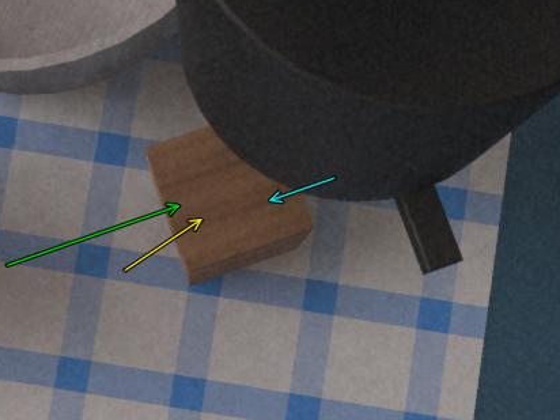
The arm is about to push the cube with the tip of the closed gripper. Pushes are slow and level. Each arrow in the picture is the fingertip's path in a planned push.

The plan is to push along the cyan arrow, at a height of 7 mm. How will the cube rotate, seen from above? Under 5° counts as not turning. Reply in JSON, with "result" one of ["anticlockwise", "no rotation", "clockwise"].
{"result": "no rotation"}
